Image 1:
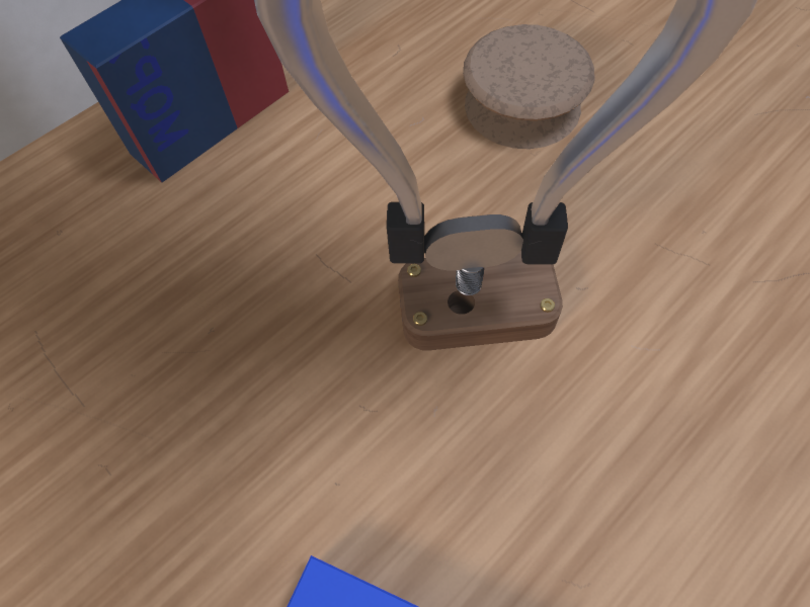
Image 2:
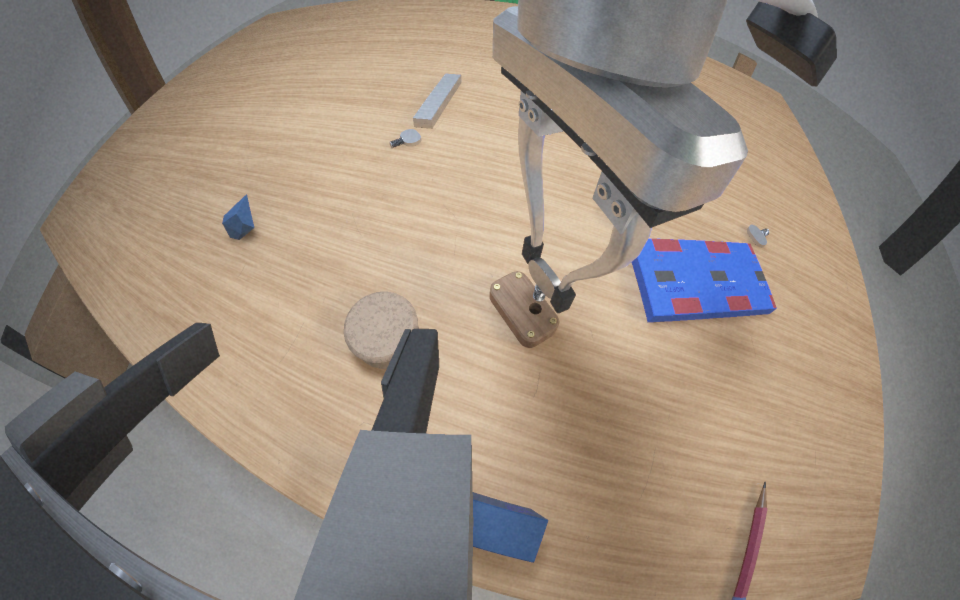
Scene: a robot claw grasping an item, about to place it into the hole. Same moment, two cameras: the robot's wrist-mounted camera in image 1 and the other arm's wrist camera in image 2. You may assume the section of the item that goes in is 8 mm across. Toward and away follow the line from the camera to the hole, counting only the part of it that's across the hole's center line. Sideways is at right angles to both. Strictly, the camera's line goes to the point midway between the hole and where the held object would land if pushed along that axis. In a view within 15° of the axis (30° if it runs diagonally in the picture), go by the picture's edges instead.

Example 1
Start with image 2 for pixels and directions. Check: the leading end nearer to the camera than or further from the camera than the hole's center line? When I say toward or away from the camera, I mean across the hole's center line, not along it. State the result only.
further
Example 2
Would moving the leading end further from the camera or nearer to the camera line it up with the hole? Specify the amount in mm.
2.0 mm nearer
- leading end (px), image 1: [468, 284]
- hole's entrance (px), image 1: [461, 302]
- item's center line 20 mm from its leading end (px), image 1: [472, 247]
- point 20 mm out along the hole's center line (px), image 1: [464, 268]
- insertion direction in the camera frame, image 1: [0.03, 0.48, 0.88]
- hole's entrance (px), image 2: [535, 308]
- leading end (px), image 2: [538, 296]
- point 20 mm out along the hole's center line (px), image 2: [540, 293]
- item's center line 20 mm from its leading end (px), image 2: [544, 279]
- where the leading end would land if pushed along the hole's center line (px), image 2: [535, 305]
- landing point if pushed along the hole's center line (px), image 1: [466, 305]
